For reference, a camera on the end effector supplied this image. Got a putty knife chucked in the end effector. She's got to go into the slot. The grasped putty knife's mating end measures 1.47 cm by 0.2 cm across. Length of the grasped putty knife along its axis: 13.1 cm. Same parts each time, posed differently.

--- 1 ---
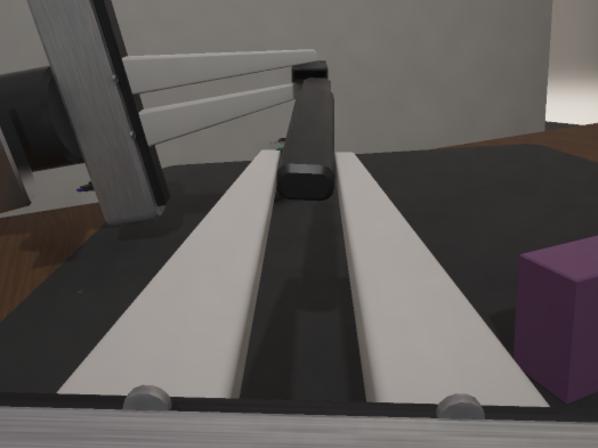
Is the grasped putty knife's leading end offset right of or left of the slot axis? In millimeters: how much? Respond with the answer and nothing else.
4.5 mm right
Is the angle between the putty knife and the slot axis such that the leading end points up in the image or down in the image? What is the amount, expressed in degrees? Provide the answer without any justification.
5° up
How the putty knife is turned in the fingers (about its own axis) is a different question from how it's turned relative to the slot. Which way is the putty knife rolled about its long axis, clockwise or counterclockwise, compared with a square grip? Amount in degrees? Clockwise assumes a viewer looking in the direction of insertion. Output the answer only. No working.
0°
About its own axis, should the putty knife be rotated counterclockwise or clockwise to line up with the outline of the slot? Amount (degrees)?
2° counterclockwise
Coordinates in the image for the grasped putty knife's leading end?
[317, 78]
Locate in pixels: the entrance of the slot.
[309, 75]
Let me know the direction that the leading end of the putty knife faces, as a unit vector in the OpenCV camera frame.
[0.05, -0.41, 0.91]

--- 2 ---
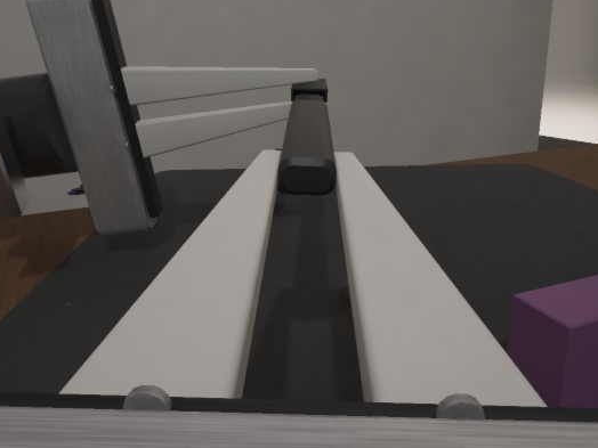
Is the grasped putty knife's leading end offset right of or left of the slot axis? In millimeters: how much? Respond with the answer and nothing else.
0.0 mm
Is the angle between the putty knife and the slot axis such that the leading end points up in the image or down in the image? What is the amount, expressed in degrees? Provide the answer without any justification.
0°
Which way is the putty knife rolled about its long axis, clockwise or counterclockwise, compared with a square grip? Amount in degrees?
0°
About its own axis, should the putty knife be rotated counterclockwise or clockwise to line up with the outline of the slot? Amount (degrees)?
0°
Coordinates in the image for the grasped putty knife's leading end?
[309, 95]
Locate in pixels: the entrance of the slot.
[309, 95]
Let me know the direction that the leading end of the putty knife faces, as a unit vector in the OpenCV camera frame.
[0.01, -0.33, 0.94]

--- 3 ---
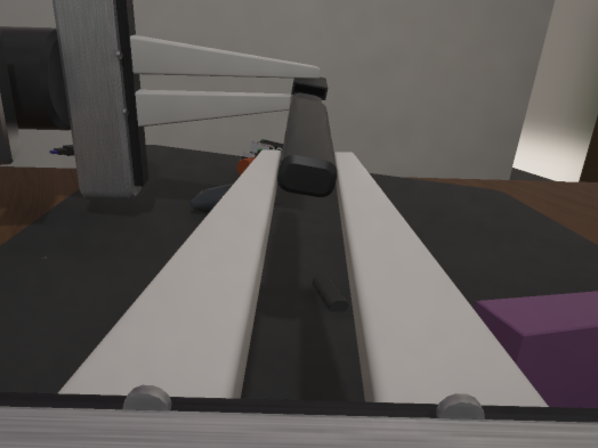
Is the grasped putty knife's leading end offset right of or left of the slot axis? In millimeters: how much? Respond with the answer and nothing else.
0.9 mm left
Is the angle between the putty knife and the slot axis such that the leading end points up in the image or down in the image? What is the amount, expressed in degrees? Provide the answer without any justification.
0°
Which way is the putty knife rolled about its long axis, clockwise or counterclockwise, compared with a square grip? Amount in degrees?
9° clockwise
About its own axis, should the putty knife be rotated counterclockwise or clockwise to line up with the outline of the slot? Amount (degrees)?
0°
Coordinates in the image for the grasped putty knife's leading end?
[307, 95]
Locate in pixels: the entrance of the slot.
[309, 90]
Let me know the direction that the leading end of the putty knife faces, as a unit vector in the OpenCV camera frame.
[0.00, -0.33, 0.94]

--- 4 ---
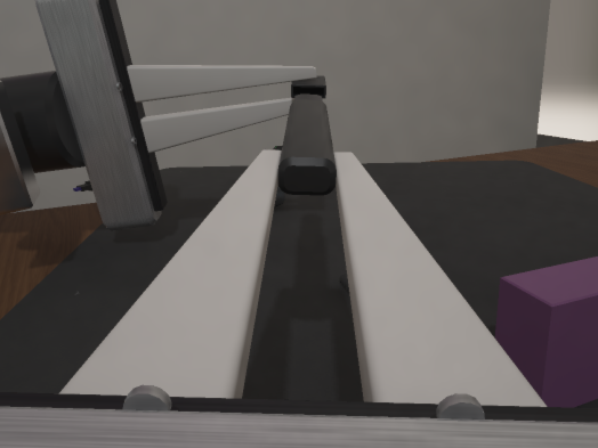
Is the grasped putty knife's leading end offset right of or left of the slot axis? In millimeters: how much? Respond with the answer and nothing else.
0.0 mm
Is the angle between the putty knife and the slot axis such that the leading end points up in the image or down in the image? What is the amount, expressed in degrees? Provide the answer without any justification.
0°
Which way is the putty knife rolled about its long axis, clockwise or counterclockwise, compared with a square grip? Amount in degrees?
0°
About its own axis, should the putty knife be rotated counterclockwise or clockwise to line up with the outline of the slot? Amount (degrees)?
0°
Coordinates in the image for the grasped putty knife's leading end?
[308, 95]
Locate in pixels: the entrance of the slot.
[308, 91]
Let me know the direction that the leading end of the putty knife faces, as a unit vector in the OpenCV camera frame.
[0.01, -0.33, 0.94]

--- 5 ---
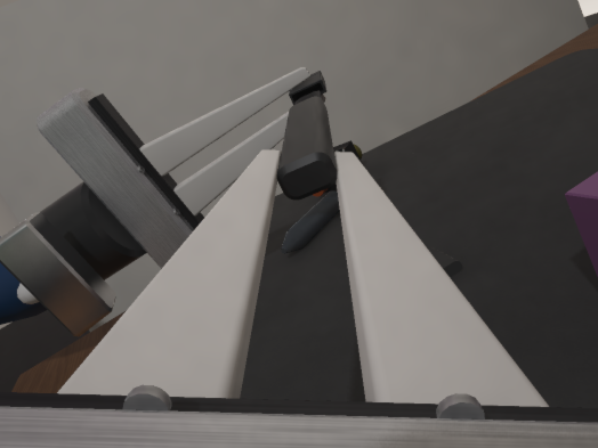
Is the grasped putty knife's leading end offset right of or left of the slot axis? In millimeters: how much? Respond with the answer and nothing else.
0.3 mm right
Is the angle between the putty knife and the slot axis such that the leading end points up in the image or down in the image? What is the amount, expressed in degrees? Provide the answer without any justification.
0°
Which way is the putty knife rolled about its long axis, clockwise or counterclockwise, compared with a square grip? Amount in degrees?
26° counterclockwise
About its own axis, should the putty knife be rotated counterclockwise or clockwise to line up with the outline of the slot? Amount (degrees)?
0°
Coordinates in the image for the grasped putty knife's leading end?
[308, 95]
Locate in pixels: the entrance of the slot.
[307, 93]
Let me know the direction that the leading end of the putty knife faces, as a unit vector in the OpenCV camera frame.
[0.01, -0.33, 0.94]

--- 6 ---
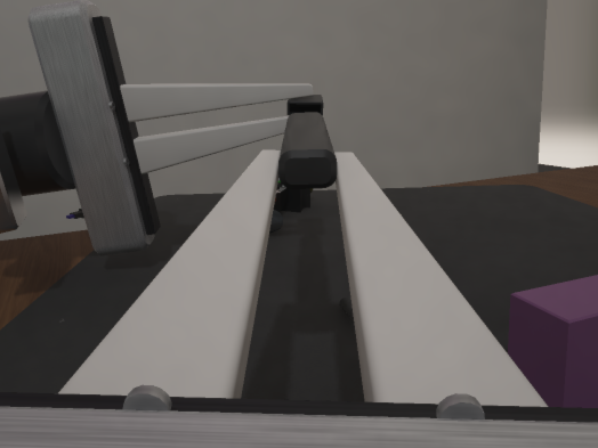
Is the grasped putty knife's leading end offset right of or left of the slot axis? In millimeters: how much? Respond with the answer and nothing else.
0.1 mm left
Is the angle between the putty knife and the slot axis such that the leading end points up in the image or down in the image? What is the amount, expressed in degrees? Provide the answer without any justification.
2° down
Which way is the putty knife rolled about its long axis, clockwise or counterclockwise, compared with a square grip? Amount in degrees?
4° counterclockwise
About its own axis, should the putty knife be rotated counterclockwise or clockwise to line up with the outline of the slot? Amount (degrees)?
3° clockwise
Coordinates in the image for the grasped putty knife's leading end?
[304, 113]
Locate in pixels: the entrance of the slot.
[305, 108]
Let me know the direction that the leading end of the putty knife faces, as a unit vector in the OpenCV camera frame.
[-0.01, -0.24, 0.97]

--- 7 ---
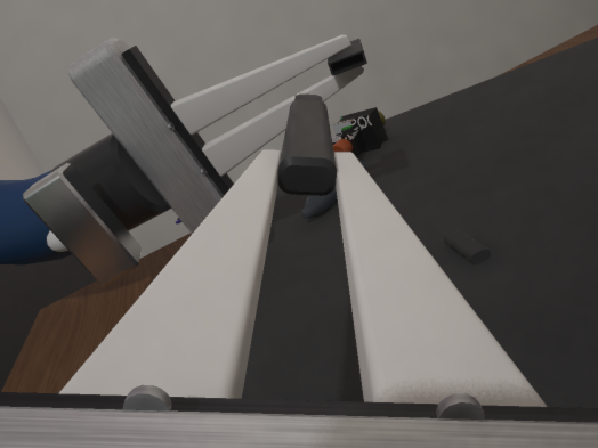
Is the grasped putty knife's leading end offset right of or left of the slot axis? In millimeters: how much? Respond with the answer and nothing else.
21.3 mm left
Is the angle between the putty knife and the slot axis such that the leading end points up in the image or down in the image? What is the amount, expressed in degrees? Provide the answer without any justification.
6° down
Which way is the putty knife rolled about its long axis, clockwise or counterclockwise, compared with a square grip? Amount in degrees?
1° clockwise
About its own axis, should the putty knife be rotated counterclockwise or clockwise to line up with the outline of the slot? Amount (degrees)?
23° counterclockwise
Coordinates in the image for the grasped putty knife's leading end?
[308, 95]
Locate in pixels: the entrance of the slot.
[347, 63]
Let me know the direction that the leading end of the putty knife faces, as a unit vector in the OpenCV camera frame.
[0.01, -0.33, 0.94]

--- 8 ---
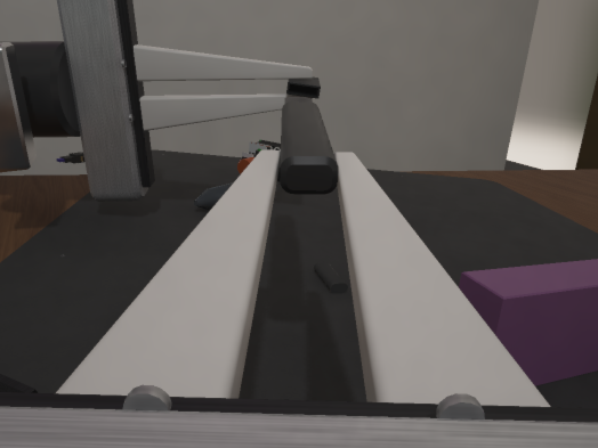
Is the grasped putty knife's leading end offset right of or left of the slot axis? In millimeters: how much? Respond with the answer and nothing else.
3.2 mm left
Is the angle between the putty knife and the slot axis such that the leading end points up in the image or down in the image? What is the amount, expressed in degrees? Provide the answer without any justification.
0°
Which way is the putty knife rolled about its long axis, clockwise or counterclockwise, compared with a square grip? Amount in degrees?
0°
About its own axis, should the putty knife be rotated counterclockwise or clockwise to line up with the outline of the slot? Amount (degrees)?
7° clockwise
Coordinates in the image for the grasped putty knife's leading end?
[297, 97]
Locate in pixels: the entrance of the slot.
[303, 90]
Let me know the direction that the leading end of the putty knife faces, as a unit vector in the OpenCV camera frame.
[-0.04, -0.32, 0.95]
